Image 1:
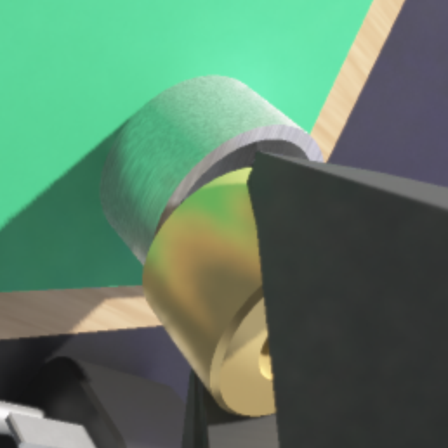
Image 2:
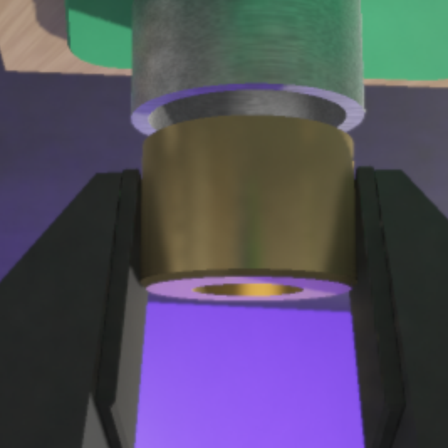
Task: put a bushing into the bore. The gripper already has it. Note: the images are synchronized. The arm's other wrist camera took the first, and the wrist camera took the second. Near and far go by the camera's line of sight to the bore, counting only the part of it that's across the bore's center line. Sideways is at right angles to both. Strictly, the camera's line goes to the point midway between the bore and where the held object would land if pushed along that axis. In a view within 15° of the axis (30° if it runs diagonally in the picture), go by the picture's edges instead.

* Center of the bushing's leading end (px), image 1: (227, 247)
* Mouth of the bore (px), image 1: (243, 216)
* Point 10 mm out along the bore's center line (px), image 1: (293, 265)
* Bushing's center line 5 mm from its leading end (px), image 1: (250, 275)
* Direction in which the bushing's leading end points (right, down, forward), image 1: [-0.51, -0.43, 0.74]
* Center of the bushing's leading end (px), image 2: (246, 148)
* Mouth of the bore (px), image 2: (246, 120)
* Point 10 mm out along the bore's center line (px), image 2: (247, 207)
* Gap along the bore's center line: 0.48 cm
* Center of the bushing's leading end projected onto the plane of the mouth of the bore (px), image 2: (246, 105)
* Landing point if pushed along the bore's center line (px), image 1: (204, 224)
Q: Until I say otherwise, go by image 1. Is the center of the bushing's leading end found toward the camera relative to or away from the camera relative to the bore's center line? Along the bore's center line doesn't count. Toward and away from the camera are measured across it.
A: Toward
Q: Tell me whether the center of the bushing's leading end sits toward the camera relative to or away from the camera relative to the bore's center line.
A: Toward
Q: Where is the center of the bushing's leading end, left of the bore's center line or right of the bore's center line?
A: Left
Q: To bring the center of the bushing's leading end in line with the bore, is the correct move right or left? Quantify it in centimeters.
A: Right, 0.40 cm
